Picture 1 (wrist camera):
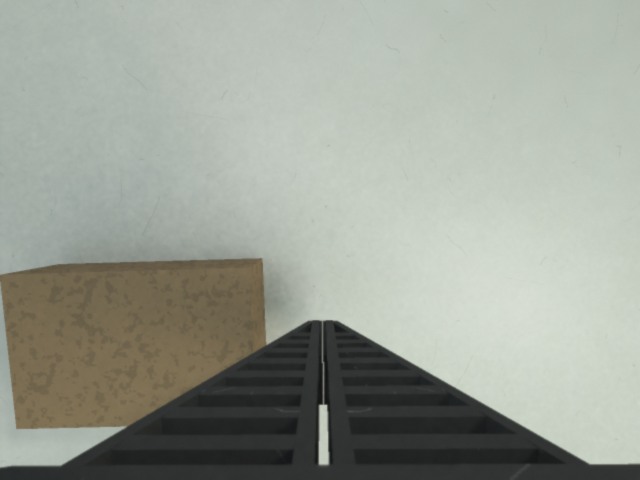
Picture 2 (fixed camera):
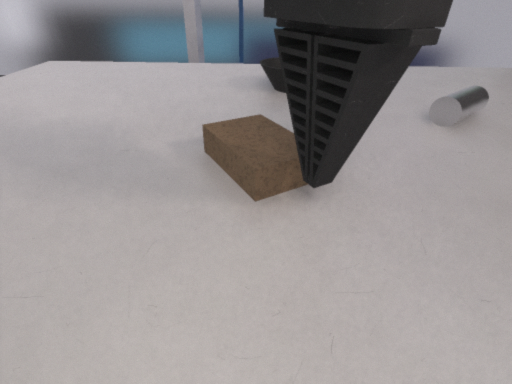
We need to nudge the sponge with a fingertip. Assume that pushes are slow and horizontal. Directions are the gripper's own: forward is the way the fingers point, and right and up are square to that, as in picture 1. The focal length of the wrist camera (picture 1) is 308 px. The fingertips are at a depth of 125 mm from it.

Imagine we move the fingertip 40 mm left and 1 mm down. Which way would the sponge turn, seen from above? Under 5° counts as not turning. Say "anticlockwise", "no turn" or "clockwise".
no turn
